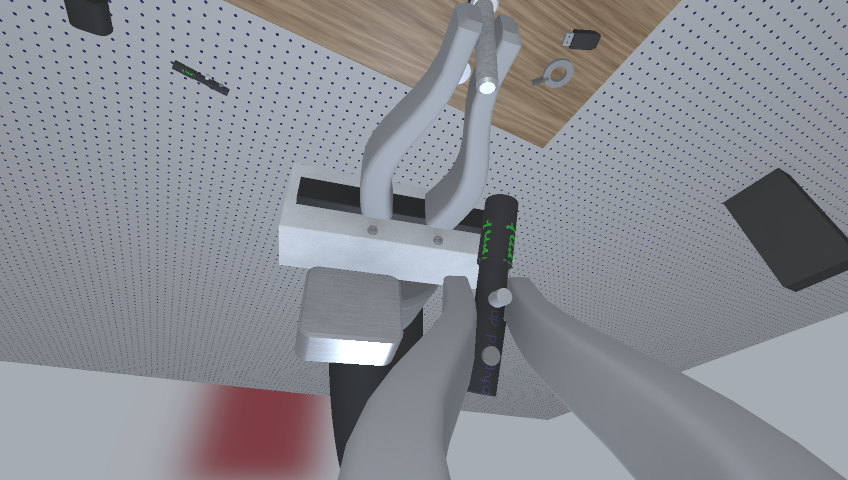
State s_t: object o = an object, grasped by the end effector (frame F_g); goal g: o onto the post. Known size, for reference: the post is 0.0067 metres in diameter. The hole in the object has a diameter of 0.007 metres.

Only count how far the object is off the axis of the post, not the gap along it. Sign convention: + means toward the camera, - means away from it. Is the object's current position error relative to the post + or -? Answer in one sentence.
The error is -.

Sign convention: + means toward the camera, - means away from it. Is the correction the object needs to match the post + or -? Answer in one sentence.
The correction is +.

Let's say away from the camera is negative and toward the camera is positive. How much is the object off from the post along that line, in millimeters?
-26.8 mm

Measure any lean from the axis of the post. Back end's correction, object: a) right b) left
a

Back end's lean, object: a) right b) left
b

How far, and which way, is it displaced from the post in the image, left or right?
2.5 mm right
